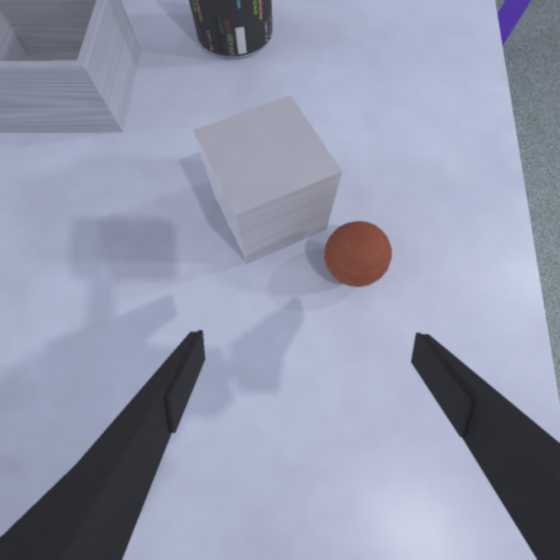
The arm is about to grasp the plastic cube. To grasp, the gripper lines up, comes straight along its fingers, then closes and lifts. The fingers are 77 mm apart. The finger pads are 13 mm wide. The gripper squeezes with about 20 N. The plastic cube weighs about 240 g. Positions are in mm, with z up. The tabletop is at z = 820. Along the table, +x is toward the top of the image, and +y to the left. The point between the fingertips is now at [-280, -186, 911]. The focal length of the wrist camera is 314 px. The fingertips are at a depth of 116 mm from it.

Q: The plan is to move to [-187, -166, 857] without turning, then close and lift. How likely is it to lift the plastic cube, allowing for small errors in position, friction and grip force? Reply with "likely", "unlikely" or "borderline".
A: unlikely

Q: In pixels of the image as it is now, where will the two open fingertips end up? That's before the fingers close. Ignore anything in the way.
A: [204, 209] and [326, 210]

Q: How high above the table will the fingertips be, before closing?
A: 37 mm

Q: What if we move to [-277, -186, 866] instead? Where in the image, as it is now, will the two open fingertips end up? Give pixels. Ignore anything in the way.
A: [224, 351] and [377, 353]

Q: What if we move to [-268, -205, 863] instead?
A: [264, 335] and [411, 336]

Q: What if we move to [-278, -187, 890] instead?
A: [218, 346] and [396, 348]
